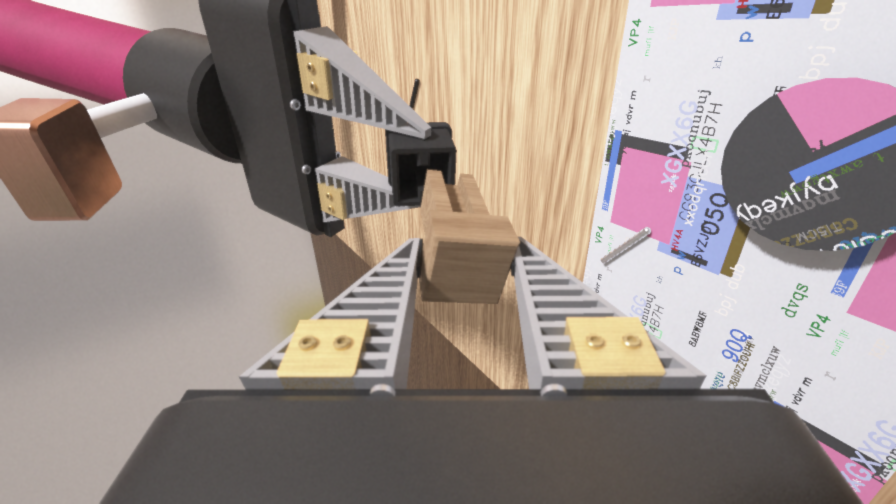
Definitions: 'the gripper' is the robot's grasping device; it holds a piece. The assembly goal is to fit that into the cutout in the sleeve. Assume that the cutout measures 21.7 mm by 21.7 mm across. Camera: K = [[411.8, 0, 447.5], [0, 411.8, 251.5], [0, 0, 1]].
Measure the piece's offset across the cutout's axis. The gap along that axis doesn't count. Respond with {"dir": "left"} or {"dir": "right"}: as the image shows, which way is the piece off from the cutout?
{"dir": "right"}
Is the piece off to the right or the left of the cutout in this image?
The right
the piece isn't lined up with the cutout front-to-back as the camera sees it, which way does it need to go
forward, toward the camera
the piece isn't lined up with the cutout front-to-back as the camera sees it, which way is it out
back, away from the camera
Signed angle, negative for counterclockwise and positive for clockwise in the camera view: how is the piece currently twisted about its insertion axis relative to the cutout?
9°
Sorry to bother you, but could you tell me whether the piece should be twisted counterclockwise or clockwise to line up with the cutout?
Counterclockwise
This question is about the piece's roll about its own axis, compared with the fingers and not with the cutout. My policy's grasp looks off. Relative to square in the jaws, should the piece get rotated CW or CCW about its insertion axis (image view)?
CCW
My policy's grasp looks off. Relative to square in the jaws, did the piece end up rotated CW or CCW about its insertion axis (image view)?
CW
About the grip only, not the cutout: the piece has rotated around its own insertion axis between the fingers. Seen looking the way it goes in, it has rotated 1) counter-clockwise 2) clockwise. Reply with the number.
2
